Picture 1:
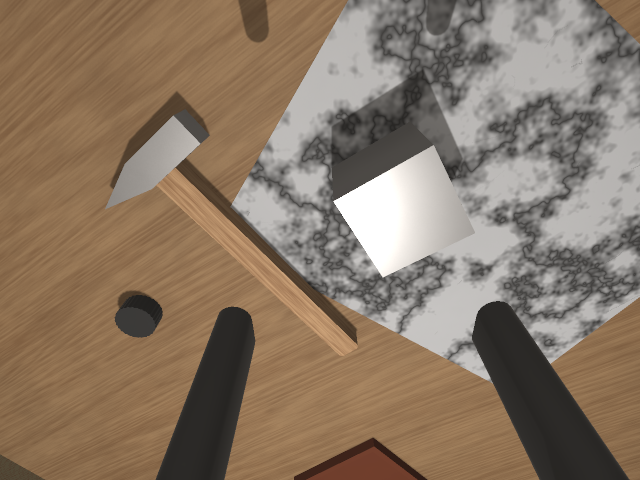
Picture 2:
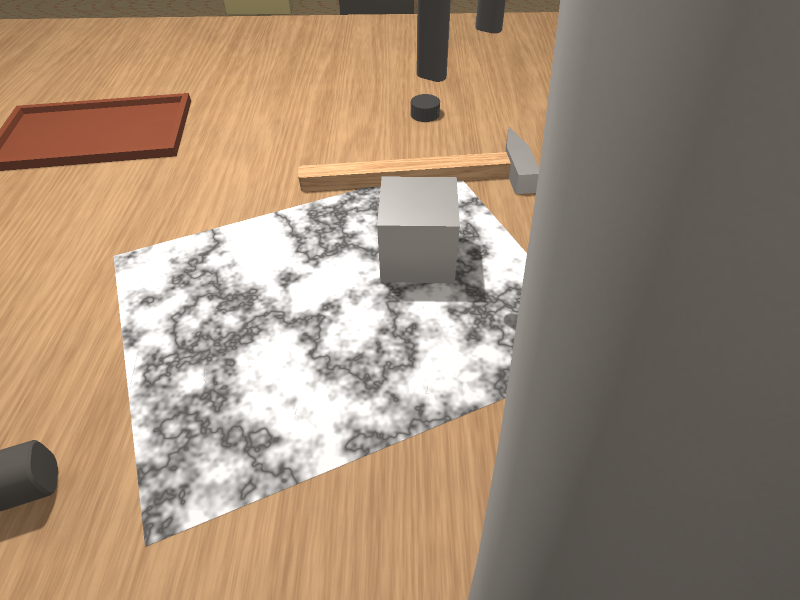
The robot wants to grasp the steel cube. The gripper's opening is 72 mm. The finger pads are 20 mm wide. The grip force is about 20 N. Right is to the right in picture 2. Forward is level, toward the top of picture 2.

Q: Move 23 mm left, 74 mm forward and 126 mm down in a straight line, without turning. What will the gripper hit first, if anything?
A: Nothing
